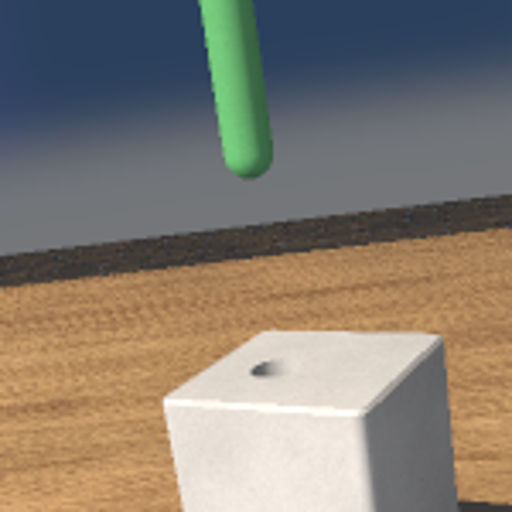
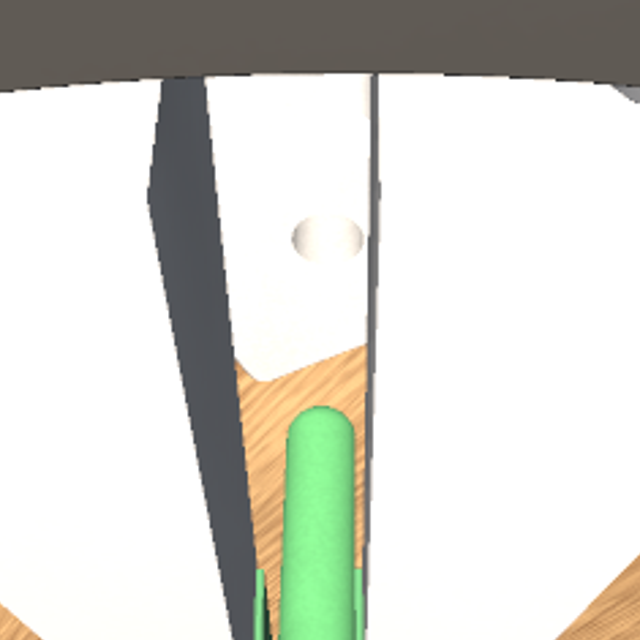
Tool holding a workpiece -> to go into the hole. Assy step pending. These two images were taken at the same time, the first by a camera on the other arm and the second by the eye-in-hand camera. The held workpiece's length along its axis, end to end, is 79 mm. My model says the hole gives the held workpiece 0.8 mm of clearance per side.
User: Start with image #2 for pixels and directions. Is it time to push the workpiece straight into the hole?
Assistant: Yes. It's lined up and straight, so slide it straight in.
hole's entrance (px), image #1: x=277, y=368
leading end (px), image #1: x=252, y=178
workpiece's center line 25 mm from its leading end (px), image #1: x=230, y=28
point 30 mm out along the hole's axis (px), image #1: x=253, y=209
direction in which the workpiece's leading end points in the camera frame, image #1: [0.13, 0.92, 0.37]
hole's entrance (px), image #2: x=327, y=239
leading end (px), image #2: x=321, y=415
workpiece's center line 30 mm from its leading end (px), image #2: x=317, y=602
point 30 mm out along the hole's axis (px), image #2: x=325, y=382
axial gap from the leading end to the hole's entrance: 35.5 mm
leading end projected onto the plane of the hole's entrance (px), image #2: x=325, y=241
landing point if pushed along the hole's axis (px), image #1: x=280, y=367
